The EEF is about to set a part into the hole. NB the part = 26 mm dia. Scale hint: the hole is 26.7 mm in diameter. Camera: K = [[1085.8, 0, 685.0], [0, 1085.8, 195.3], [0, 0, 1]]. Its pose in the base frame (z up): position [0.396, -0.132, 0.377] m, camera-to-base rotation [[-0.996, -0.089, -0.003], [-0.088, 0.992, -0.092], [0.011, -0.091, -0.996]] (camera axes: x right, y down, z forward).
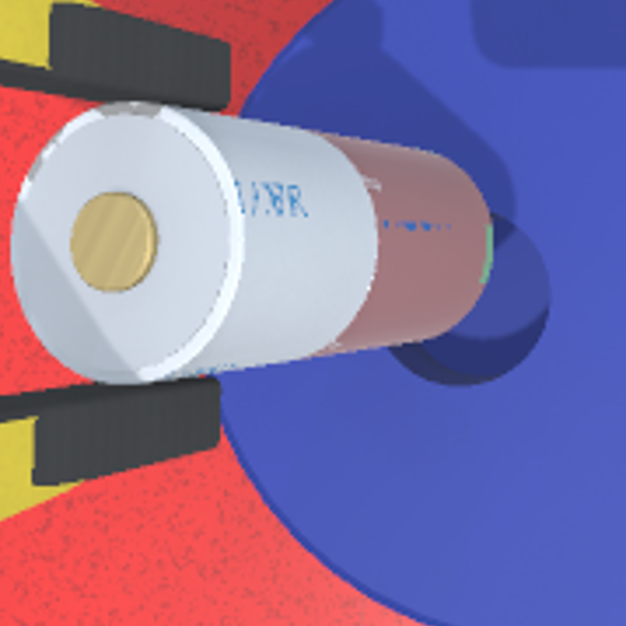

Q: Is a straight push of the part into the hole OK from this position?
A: No. Tilt the part's tail end 17 degrees right and 2 degrees up in the image, pivoting on its tip. Move the part 4.2 mm right and 7.0 mm down in the image. Then guide it straight in.
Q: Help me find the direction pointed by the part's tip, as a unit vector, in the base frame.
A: [-0.28, -0.06, -0.96]
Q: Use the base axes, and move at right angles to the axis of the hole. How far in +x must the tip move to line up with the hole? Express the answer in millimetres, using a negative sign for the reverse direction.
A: -4.8
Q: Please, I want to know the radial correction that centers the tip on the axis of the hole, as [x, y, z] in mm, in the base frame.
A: [-4.8, 6.6, 0.0]
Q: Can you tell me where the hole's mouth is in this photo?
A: (461, 296)
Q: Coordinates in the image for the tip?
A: (407, 244)
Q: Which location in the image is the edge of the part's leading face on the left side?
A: (323, 245)
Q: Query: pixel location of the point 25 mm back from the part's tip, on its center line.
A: (291, 243)
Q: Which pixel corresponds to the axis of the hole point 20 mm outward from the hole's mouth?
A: (432, 296)
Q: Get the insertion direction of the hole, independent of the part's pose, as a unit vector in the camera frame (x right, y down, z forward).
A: [-0.01, 0.09, 1.00]
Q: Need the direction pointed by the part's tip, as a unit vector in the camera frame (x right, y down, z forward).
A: [0.28, 0.05, 0.96]
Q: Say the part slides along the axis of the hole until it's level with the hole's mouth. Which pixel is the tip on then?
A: (434, 250)
